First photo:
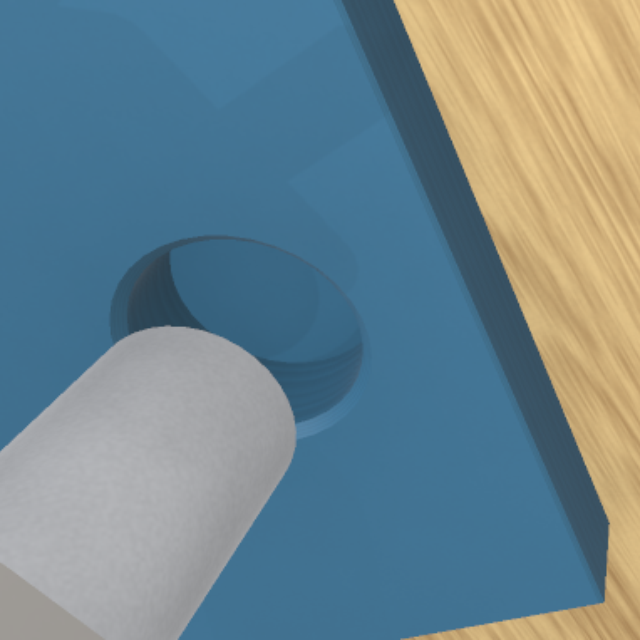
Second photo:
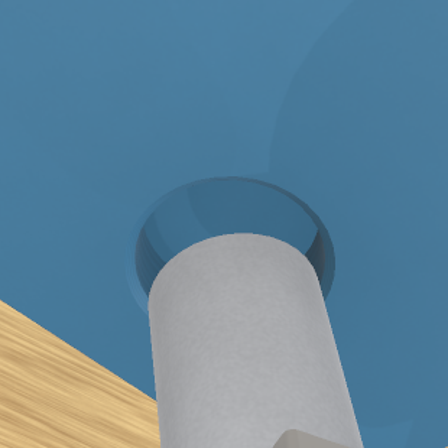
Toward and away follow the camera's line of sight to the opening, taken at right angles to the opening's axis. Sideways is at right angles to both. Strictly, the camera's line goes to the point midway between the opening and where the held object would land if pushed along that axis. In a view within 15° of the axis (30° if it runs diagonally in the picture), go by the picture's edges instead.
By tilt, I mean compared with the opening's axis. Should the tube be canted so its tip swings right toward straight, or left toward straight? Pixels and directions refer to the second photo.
Right
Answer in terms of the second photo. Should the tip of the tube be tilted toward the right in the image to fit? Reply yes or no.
yes
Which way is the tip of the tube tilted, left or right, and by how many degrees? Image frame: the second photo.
Left, 8 degrees
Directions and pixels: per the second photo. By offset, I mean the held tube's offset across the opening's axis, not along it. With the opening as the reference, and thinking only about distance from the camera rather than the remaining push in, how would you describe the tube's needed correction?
Further from the camera
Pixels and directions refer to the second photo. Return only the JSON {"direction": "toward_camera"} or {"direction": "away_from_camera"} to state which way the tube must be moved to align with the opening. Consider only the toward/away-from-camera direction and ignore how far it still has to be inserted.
{"direction": "away_from_camera"}
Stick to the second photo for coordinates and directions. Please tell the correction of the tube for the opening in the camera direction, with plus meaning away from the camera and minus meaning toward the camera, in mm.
+3.1 mm
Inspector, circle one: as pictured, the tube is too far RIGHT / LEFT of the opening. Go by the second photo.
Right
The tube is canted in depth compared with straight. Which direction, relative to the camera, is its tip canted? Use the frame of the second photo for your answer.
Toward the camera
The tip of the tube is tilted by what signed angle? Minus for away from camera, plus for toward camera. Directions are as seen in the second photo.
+4°
